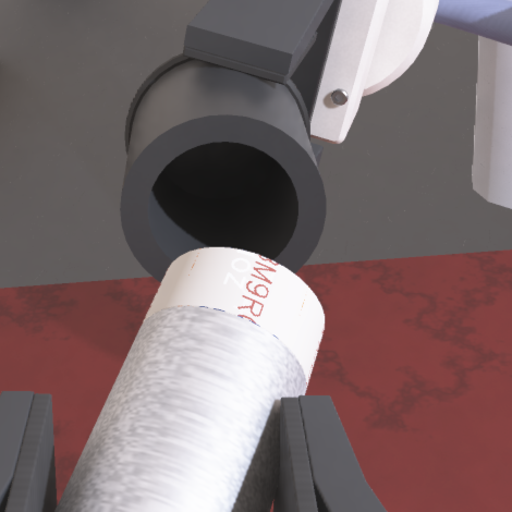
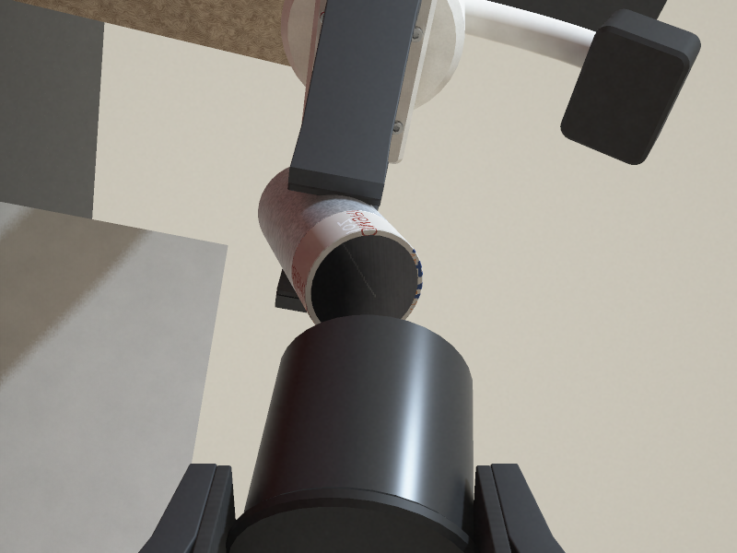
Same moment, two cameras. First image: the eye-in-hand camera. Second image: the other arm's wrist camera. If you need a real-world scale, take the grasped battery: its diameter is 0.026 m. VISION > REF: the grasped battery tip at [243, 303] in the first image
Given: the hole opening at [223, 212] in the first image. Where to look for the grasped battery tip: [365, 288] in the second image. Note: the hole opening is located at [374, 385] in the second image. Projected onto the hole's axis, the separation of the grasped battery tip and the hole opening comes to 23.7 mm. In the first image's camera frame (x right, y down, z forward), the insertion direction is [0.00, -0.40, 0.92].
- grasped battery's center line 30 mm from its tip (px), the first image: [179, 472]
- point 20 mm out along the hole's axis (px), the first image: [227, 266]
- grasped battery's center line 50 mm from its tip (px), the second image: [306, 210]
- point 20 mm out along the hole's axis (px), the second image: [383, 312]
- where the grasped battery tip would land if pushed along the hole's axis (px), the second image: [353, 372]
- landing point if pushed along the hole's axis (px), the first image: [236, 234]
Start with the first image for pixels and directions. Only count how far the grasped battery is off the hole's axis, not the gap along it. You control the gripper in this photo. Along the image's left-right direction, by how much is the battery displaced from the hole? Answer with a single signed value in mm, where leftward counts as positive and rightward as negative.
-2.0 mm
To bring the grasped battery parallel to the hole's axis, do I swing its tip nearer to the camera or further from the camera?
further
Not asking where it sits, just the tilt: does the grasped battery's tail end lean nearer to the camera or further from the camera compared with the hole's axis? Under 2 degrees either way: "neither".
further
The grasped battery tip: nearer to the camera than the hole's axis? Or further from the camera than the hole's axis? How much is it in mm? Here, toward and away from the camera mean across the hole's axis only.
further, 4.7 mm
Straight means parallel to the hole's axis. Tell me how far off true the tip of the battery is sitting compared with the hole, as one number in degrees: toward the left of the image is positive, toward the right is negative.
-21°
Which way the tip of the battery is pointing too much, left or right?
It points too much to the right.
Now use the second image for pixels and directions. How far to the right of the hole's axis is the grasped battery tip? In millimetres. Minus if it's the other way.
-4.3
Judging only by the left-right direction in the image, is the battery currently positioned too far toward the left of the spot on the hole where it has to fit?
Yes
